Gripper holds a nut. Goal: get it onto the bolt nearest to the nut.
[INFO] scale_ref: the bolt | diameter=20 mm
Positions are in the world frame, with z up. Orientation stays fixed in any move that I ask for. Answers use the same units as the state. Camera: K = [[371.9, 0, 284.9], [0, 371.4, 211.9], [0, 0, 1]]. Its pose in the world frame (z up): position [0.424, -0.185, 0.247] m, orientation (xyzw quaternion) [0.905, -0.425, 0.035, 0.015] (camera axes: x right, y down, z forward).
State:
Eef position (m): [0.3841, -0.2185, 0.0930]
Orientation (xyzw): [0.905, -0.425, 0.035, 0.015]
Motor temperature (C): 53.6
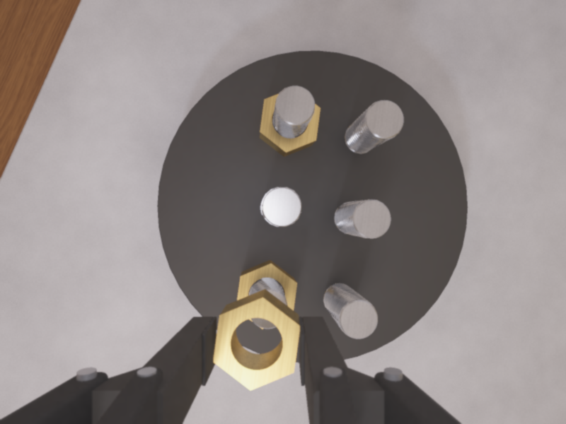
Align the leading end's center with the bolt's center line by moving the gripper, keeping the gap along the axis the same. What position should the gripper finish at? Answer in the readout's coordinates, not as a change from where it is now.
[0.3907, -0.2185, 0.0930]
